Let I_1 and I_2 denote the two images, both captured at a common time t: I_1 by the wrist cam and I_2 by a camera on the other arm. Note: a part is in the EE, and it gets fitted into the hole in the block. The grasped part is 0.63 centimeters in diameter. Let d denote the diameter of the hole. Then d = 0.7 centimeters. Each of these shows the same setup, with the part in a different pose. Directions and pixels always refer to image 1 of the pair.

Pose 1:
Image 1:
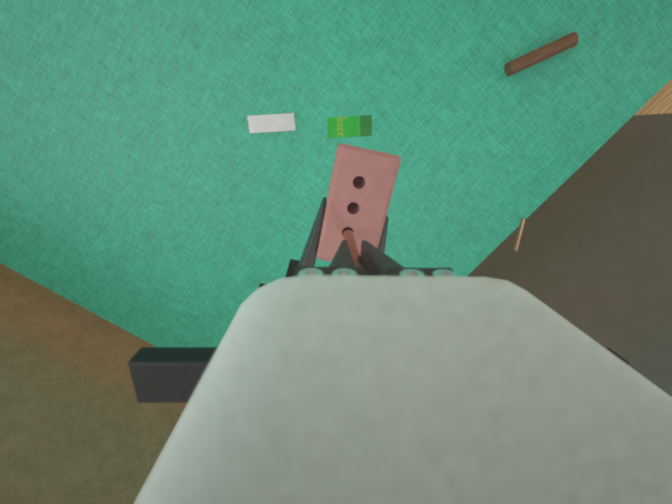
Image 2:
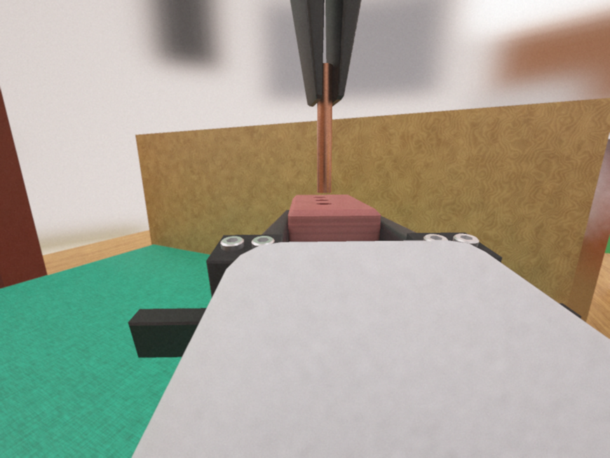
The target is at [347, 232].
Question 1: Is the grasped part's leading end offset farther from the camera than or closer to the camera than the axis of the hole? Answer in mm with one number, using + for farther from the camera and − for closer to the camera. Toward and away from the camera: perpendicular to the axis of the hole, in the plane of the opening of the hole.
0

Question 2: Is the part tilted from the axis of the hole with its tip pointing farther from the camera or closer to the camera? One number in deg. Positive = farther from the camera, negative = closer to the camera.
0.0

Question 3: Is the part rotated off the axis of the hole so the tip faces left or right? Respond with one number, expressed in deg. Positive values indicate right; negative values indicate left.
0.0

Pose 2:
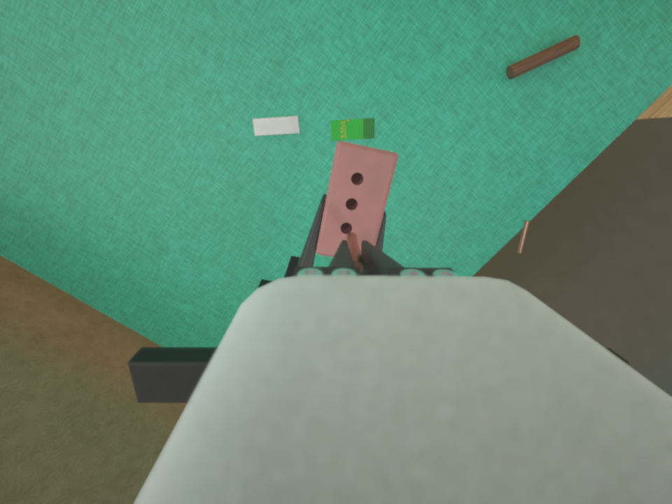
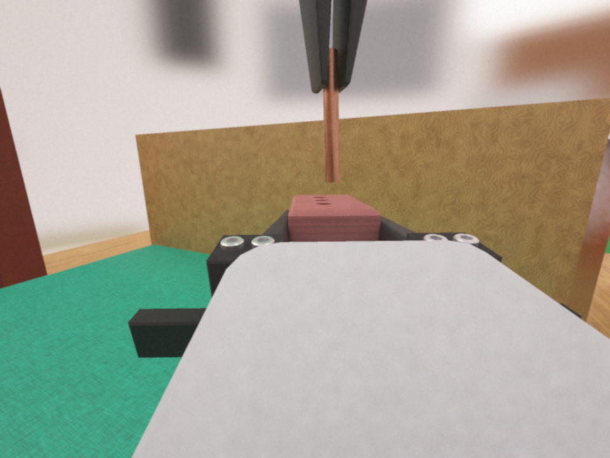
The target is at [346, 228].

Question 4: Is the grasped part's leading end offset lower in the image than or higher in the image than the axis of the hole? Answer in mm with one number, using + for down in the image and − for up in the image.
3

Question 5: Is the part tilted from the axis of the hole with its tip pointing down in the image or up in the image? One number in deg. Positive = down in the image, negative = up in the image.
1.4

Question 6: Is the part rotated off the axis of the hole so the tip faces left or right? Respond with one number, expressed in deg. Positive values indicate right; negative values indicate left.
1.6

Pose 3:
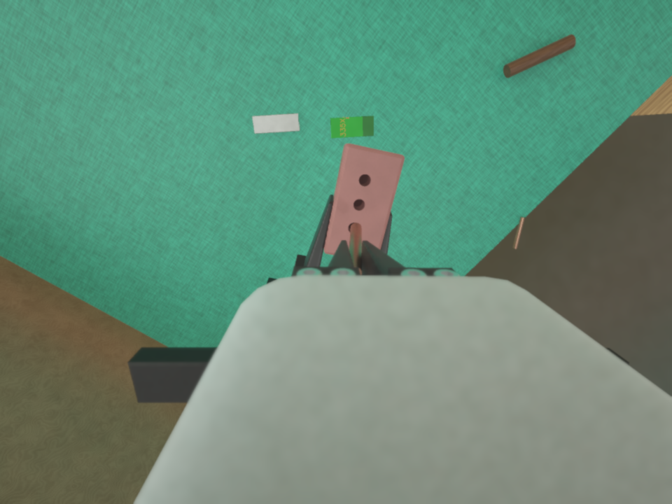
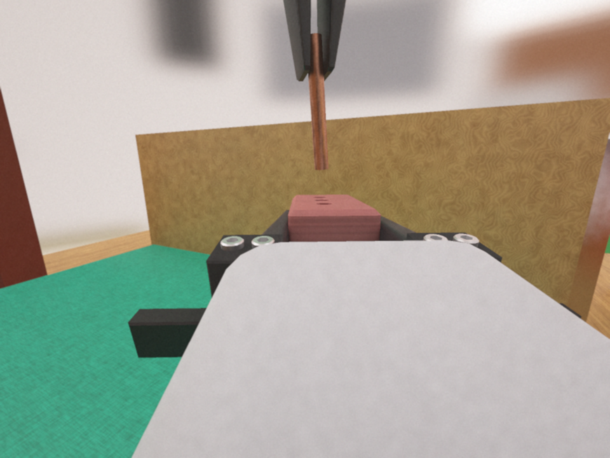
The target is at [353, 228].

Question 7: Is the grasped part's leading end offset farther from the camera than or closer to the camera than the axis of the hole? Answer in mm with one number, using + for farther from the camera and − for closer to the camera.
-4

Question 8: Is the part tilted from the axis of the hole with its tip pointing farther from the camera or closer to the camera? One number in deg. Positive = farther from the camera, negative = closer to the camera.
-4.6

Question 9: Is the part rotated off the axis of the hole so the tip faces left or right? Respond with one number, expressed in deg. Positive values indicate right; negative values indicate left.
7.8

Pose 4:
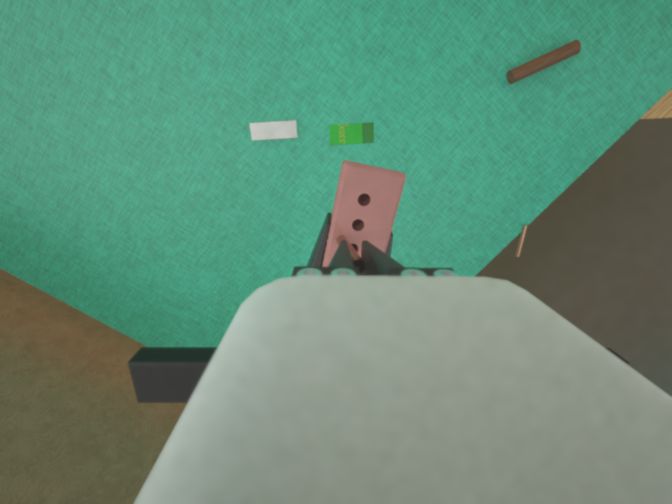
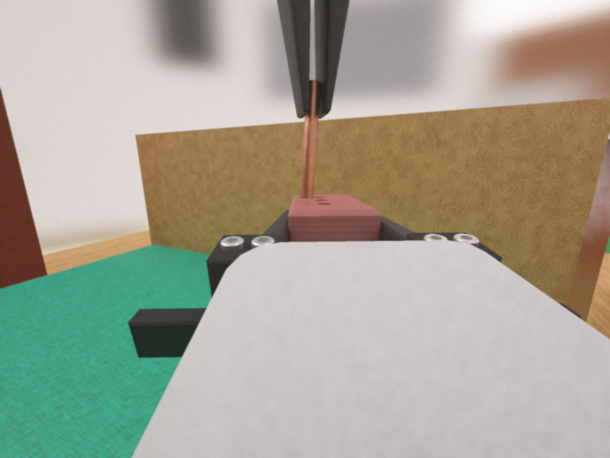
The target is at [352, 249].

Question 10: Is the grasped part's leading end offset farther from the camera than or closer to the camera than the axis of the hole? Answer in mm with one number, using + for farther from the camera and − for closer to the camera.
-7

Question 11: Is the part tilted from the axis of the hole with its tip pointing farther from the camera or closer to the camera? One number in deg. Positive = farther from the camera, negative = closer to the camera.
3.7

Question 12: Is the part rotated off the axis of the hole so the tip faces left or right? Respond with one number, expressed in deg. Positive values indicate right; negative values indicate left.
-6.0
